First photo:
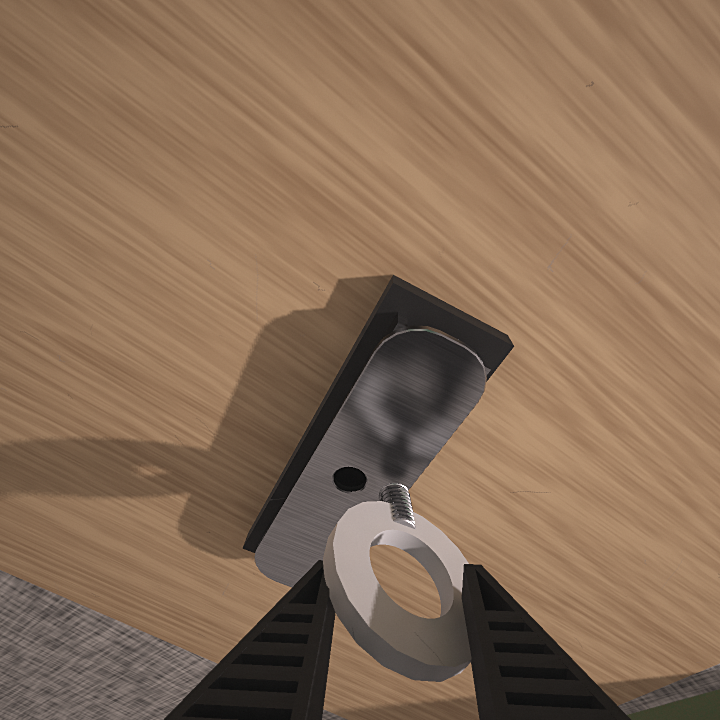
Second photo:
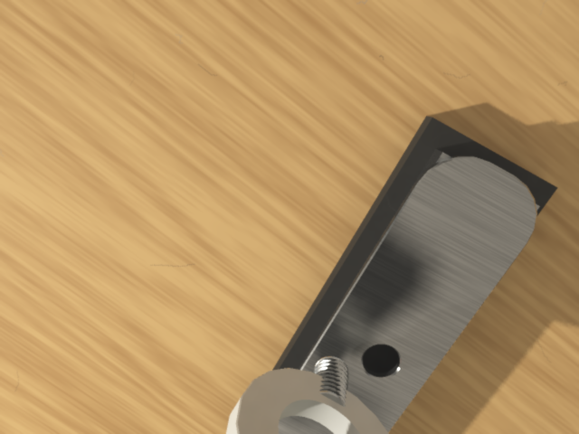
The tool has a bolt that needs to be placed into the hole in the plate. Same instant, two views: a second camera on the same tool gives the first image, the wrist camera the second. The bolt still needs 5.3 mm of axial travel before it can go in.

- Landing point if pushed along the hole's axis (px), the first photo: (393, 482)
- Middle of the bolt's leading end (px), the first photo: (393, 494)
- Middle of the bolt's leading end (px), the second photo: (331, 370)
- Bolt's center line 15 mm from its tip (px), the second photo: (326, 407)
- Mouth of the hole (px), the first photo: (349, 480)
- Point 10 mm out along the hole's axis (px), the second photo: (385, 382)
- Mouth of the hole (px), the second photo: (381, 361)
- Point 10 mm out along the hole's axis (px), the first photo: (346, 504)

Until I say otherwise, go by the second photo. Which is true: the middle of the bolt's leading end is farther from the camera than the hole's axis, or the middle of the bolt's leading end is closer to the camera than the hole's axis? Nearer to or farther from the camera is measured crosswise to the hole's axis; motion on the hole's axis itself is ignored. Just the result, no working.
Closer

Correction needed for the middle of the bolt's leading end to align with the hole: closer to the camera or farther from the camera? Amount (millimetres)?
2 mm farther

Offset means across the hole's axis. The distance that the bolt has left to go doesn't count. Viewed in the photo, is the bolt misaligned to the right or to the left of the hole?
Left
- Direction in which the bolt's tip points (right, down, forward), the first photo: [-0.04, -0.41, 0.91]
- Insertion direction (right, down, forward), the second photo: [0.07, -0.26, 0.96]

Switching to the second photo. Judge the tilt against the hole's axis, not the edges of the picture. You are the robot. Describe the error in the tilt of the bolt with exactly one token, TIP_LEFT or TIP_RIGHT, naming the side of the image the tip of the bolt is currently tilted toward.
TIP_RIGHT

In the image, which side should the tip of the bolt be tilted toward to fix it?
Left

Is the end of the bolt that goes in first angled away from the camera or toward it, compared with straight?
toward

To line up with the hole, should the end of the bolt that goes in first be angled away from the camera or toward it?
away
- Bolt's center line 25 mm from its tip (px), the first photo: (403, 562)
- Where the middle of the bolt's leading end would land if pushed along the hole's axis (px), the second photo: (331, 359)
